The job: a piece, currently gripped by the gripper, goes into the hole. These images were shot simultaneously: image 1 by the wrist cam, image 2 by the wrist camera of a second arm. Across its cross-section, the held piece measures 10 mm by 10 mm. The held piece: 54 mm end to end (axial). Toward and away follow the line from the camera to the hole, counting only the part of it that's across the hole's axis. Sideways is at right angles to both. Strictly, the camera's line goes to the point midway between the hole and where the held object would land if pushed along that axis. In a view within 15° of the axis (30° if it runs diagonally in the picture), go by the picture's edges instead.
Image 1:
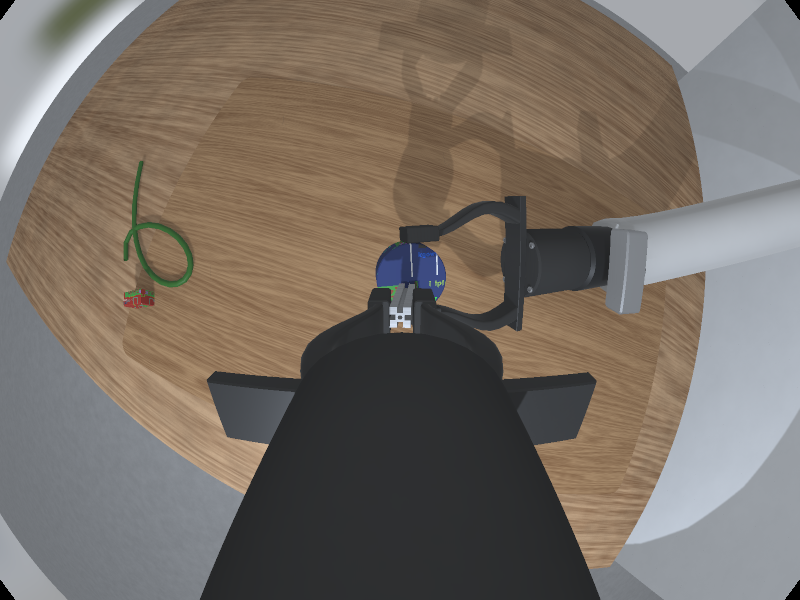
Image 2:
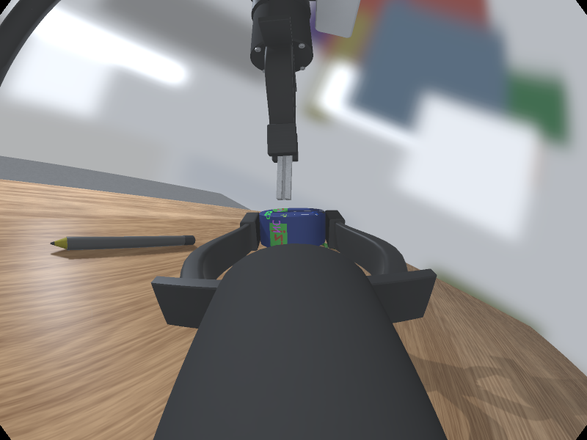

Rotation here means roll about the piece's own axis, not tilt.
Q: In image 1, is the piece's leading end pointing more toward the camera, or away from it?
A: away
